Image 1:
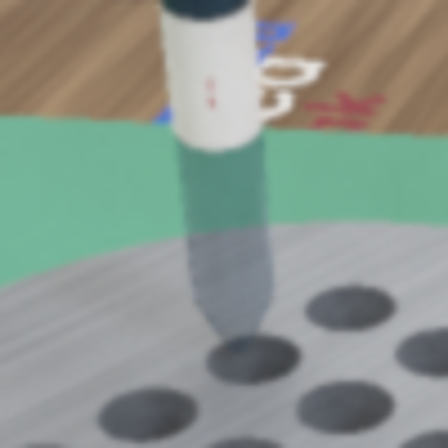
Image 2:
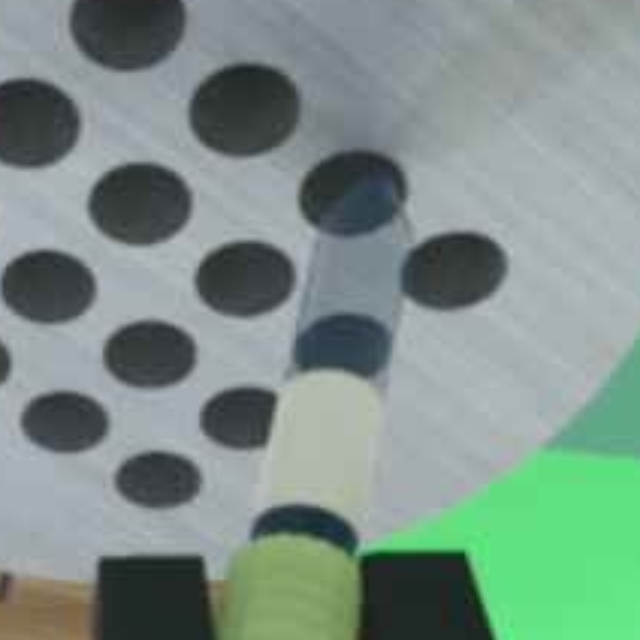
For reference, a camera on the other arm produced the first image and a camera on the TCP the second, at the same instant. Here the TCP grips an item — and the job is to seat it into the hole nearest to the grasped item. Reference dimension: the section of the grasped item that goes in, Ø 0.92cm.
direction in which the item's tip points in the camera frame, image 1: [-0.04, 0.78, 0.62]
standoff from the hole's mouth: 0.0003 m
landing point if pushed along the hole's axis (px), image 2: (376, 178)
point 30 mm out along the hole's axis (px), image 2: (359, 406)

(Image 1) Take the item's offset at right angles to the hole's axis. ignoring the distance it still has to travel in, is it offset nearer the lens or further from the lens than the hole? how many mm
further from the lens, 2.4 mm
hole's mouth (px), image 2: (352, 194)
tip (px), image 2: (376, 180)
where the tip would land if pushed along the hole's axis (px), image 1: (239, 349)
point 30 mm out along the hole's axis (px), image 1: (232, 123)

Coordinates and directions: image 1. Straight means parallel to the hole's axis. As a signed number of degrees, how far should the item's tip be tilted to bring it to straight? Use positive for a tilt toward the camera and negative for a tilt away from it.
+9°

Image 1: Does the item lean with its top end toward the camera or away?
toward
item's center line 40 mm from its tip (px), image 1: (211, 54)
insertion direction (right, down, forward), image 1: [-0.01, 0.87, 0.49]
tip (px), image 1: (238, 347)
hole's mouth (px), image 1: (254, 359)
